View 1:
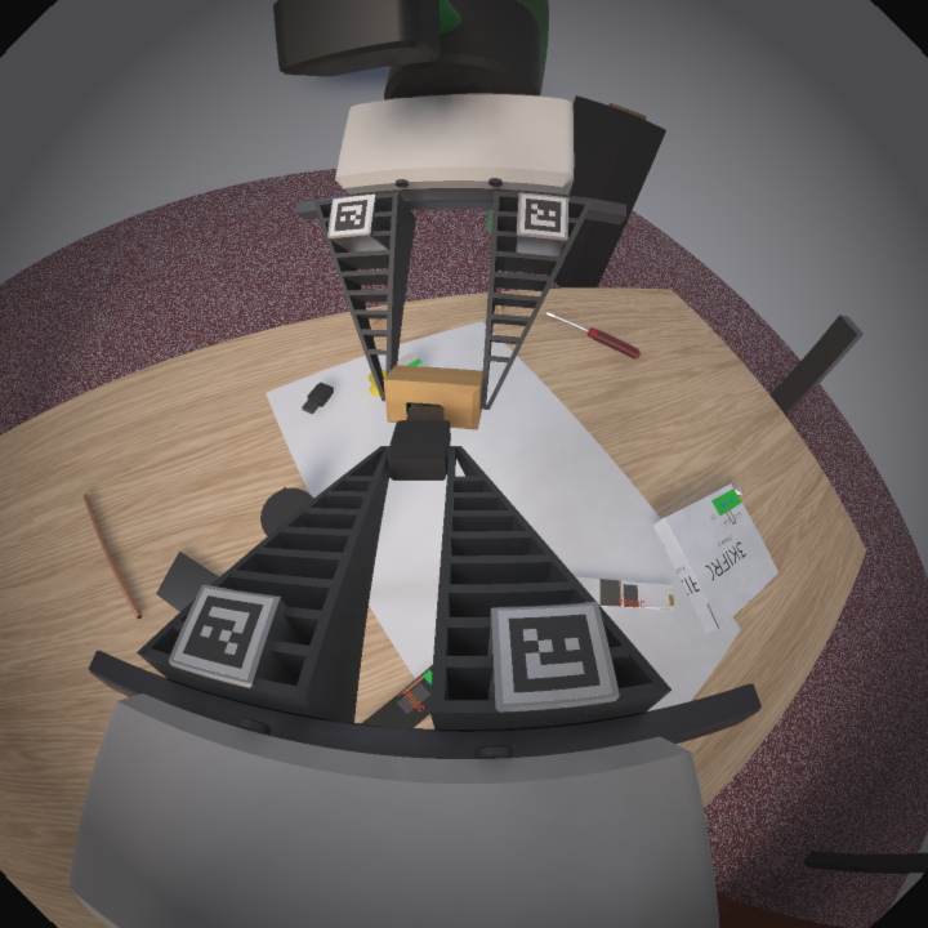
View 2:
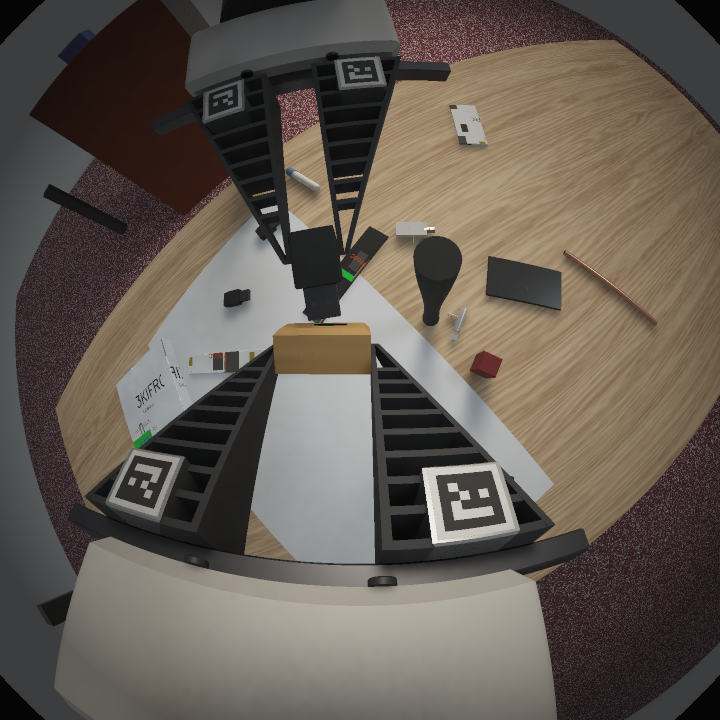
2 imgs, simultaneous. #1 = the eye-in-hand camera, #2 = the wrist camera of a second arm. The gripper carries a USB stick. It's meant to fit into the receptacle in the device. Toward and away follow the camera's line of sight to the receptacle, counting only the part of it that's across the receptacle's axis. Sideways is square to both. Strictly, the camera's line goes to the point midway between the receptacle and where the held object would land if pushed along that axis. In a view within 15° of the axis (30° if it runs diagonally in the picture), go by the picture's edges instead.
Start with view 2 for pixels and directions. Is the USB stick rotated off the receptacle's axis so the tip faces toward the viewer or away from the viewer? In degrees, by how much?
toward, 1°

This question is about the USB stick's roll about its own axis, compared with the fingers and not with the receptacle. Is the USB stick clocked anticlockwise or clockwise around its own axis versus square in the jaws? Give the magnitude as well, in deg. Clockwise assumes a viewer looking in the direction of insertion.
0°

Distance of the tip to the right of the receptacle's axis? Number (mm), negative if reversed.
-2

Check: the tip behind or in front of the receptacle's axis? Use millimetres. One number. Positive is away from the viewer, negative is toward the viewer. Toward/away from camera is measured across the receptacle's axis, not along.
-1

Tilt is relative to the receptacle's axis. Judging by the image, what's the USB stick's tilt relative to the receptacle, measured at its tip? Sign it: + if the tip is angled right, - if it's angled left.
8°
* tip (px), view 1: (426, 412)
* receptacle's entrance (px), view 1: (423, 410)
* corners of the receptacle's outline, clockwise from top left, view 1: (406, 402), (441, 405), (441, 417), (407, 414)
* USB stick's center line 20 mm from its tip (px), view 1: (421, 444)
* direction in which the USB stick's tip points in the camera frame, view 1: [0.00, -0.60, 0.80]
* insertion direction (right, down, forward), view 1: [0.14, -0.59, 0.80]
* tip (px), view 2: (324, 317)
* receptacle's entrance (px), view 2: (329, 324)
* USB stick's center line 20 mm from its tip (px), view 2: (316, 263)
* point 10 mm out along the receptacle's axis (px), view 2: (329, 297)
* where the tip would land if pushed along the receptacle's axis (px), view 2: (325, 325)
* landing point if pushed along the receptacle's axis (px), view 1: (428, 408)

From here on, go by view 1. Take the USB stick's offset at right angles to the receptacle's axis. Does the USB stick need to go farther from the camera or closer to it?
Farther from the camera, by 1 mm.
